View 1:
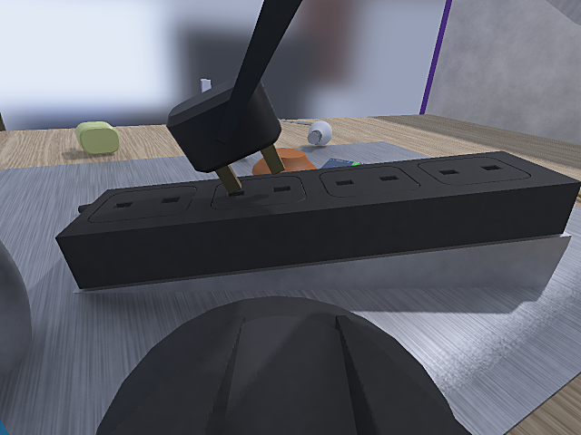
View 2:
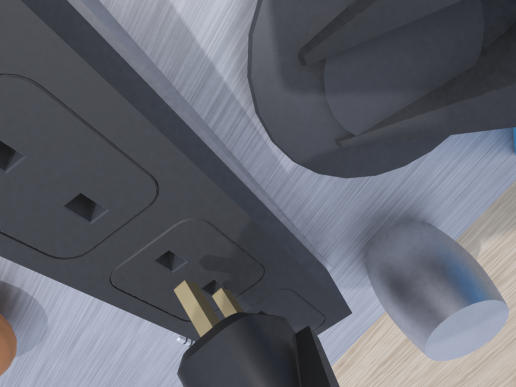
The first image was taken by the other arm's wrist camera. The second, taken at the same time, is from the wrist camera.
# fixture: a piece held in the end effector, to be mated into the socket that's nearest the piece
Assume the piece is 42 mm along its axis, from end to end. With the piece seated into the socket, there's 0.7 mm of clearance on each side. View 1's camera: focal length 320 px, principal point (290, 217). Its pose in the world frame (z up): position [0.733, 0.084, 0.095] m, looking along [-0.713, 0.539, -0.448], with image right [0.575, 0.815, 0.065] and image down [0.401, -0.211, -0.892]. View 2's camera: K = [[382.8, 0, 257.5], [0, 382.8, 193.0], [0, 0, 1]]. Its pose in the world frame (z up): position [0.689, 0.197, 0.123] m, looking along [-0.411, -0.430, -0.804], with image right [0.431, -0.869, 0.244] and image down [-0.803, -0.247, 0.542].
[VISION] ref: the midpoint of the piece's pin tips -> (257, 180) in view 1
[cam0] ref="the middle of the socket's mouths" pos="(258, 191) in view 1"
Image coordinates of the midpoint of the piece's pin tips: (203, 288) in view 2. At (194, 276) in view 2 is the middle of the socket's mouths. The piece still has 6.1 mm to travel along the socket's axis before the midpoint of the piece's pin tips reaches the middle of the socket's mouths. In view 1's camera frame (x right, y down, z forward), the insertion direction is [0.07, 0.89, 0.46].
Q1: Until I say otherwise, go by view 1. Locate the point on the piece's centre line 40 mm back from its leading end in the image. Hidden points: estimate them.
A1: (212, 99)

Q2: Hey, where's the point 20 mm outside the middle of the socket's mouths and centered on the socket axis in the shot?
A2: (253, 150)

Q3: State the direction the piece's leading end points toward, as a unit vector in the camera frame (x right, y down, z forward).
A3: [0.38, 0.74, 0.56]

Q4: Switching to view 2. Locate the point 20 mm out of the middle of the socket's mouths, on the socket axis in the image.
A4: (208, 332)

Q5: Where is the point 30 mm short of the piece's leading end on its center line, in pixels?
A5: (260, 379)

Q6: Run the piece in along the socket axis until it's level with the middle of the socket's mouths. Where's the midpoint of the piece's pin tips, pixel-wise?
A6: (199, 272)

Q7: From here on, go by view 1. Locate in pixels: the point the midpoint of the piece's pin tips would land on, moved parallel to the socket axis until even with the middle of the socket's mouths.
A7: (258, 192)

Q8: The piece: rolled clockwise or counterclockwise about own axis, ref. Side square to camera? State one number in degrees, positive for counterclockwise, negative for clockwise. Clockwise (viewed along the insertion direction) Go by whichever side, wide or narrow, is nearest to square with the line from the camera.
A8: -11

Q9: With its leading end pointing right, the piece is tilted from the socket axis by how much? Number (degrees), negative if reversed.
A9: +20

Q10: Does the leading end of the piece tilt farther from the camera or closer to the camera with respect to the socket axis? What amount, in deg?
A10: Farther, 7 deg

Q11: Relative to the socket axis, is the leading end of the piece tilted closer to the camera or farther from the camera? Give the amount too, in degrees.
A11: Farther, 7 deg

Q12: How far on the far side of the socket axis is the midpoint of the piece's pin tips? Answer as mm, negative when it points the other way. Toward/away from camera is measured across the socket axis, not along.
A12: -2.1

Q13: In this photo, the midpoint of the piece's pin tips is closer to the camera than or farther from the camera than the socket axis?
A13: Closer

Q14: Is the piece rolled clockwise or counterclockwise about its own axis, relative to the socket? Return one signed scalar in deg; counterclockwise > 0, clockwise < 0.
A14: 0

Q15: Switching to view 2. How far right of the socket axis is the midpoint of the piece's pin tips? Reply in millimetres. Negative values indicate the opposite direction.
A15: +1.9

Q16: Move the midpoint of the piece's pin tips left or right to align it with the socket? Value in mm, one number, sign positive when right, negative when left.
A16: -1.9

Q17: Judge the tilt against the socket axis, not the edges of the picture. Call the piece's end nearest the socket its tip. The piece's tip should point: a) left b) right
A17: b
